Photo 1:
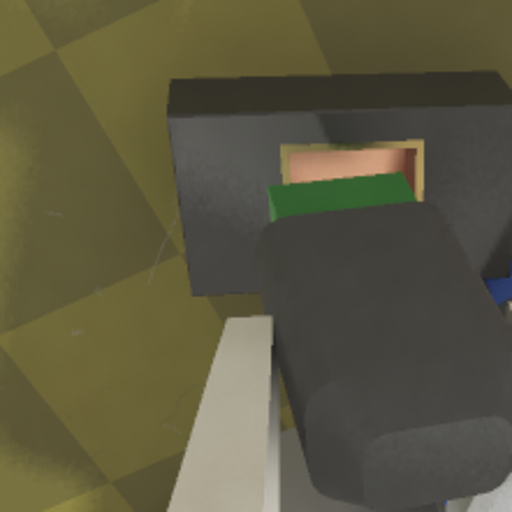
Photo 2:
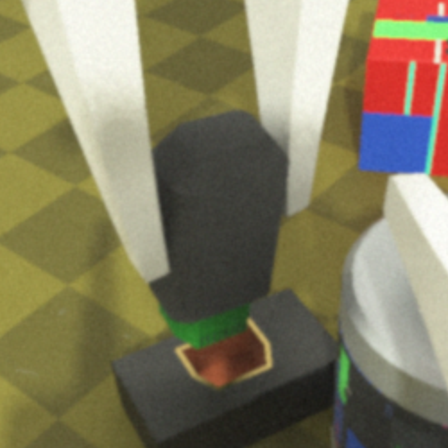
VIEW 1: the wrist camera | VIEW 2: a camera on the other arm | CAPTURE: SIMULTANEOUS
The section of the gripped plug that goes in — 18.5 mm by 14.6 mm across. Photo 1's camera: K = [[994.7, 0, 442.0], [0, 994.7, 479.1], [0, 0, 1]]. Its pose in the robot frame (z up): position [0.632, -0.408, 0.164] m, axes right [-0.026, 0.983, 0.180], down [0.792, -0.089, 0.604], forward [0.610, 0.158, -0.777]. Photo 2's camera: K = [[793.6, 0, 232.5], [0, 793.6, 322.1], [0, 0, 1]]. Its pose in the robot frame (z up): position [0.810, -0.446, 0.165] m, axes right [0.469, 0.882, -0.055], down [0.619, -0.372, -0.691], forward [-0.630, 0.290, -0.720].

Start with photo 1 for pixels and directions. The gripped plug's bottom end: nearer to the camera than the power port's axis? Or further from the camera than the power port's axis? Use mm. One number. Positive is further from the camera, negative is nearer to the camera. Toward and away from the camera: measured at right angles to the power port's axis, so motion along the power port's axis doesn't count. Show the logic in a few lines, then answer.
Photo 1: tip at (337, 226), power port at (354, 199)
Photo 2: tip at (207, 319), power port at (228, 355)
Let g be the gap along the axis, d the offset away from photo 1's camera, and s the offset to the right in photo 1
s ≈ -3.4 mm
In photo 1 it looks 2.9 mm out along the axis: 0.38 g + 0.92 d + 0.03 s = 2.9
In photo 2 it looks 8.8 mm out along the axis: 0.66 g - 0.6 d + 0.44 s = 8.8
Solving: g = 13.5 mm, d = -2.3 mm
Final answer: -2.3
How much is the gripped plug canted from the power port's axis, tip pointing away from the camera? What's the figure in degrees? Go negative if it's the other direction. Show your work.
If it were straight, the gripped plug would be seen about 24° from end-on
It's seen about 30° from end-on
Its back end leans 30 - 24 = 6° further from the camera, so its tip points nearer to the camera
Final answer: -6
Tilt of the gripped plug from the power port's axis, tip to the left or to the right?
Left
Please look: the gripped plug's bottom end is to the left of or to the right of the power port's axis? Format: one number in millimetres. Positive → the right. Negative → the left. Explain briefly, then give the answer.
Tip at (337, 226), power port at (354, 199)
Gap along the axis ≈ 13.4 mm
Pushed straight in, it lands at (329, 190)
Its miss has a component of 22.3 px to the left
Scale that way ≈ 6.58 px/mm
Offset = 22.3 / 6.58 = 3.4 mm
Final answer: -3.4
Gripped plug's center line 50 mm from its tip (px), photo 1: (433, 452)
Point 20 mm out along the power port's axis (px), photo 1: (370, 255)
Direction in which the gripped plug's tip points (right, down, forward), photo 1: [-0.28, -0.66, 0.70]
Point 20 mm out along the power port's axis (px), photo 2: (223, 297)
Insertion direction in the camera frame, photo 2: [0.06, 0.69, 0.72]
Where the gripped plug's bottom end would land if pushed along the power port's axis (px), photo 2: (211, 357)
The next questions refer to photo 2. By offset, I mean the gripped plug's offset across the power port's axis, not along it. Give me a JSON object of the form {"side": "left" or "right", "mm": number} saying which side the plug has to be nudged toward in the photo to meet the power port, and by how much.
{"side": "right", "mm": 4.1}
